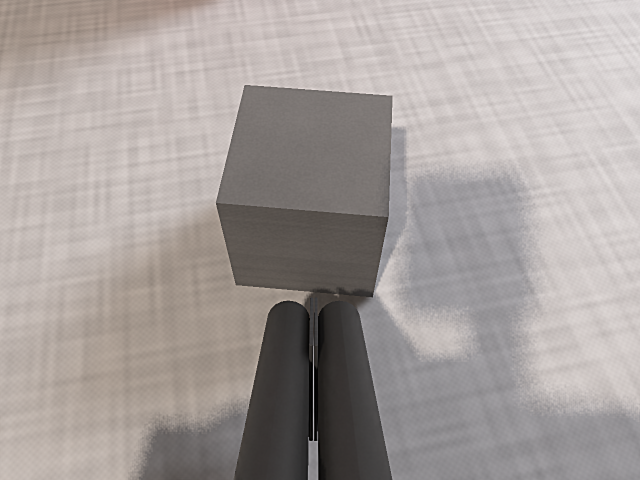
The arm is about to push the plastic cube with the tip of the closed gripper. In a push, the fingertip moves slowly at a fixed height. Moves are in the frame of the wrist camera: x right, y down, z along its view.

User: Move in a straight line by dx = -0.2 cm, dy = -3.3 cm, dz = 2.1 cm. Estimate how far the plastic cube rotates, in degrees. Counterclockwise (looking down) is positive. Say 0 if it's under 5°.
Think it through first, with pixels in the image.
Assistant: The push goes from (313, 338) to (308, 204).
In the image, it goes mostly up.
The center of mass is at (310, 194). Projected to the push's height, it's at (310, 188).
The push's line passes through the center of mass.
Pushing up, through the center of mass, slides it with almost no turn.
Answer: 0

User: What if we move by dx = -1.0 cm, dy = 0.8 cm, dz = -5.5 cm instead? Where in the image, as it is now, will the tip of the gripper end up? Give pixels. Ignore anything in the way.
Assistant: (239, 468)

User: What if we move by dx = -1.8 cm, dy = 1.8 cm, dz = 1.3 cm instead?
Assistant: (243, 398)
